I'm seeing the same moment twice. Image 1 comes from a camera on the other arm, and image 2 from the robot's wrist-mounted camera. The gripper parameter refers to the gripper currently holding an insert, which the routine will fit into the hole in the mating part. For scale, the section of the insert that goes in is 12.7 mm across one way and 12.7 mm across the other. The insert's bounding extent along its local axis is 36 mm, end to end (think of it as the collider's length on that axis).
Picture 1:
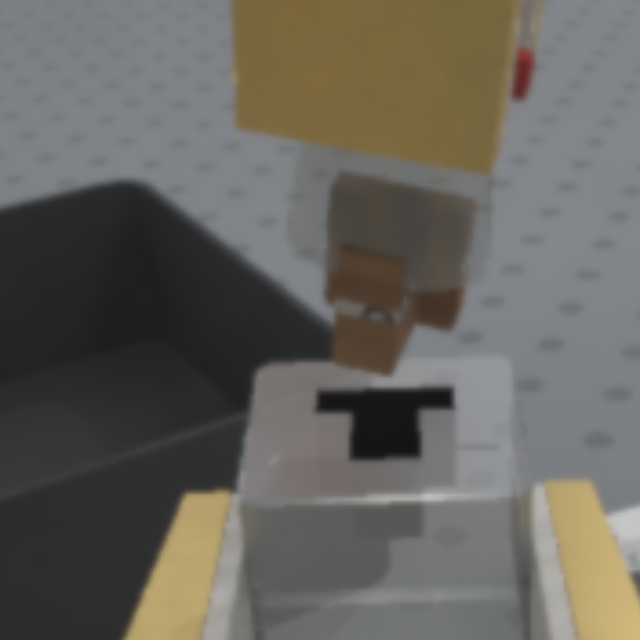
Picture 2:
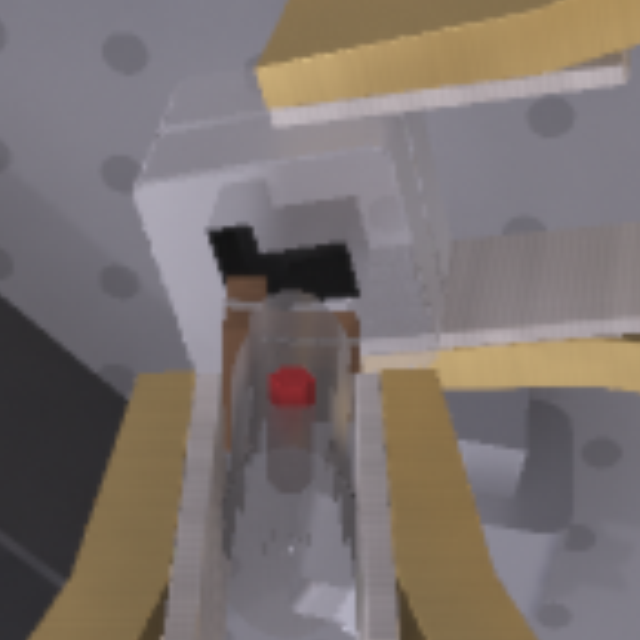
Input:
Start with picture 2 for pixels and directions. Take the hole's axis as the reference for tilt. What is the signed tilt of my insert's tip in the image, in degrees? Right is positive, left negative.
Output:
-5.6°
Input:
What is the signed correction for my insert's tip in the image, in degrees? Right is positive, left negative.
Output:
5.6°
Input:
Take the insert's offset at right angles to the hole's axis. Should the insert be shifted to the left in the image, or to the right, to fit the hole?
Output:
It should be shifted to the left.
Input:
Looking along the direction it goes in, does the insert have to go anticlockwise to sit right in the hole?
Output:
Yes
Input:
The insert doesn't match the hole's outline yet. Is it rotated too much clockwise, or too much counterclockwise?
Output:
It's rotated too much clockwise.
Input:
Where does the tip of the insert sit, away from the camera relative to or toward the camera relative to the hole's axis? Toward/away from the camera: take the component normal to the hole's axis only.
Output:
toward
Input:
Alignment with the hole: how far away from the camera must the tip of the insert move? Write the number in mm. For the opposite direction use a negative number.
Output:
+0.9
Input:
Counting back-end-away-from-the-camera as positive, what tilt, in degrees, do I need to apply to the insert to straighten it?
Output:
9.8 degrees
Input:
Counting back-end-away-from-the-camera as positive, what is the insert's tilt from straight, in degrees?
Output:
-9.8 degrees
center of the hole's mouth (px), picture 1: (385, 422)
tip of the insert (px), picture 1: (380, 333)
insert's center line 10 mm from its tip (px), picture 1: (388, 239)
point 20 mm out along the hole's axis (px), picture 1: (376, 226)
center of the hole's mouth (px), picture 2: (288, 278)
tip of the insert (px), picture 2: (292, 334)
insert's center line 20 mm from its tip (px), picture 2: (290, 440)
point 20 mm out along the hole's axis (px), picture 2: (258, 396)
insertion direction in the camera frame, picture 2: [0.12, -0.61, 0.78]
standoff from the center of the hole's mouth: 10.4 mm
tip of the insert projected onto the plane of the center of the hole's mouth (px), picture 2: (306, 275)
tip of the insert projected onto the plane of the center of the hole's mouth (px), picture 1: (385, 432)
